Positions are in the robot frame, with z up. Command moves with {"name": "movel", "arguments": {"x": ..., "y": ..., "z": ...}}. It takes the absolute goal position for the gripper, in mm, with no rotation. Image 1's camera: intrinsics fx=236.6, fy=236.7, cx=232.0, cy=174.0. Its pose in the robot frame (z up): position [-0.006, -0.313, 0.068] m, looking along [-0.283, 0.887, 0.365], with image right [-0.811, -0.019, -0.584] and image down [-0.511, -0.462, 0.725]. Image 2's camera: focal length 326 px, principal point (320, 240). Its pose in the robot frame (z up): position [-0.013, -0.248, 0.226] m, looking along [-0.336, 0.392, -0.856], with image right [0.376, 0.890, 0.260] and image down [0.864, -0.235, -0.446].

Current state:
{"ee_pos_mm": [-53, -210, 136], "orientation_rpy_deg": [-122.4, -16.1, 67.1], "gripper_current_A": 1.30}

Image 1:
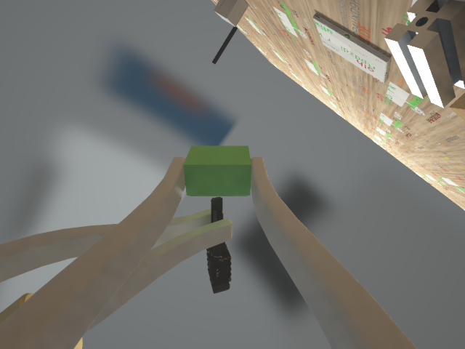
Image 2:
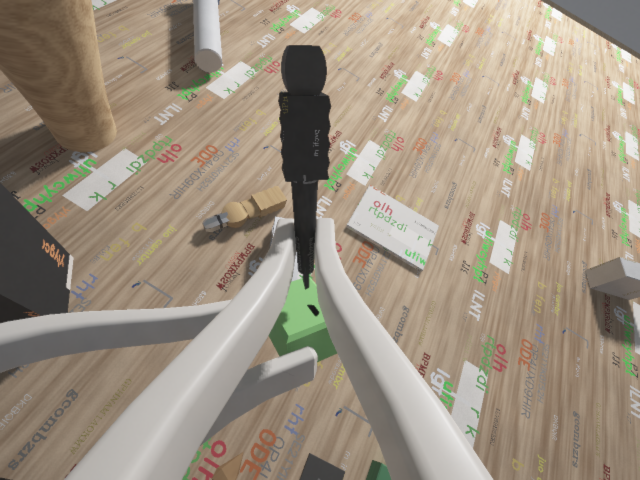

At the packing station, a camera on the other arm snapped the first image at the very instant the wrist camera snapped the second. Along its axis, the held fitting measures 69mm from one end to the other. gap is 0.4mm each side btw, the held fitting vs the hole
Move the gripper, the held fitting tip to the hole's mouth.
{"name": "movel", "arguments": {"x": -45, "y": -209, "z": 131}}
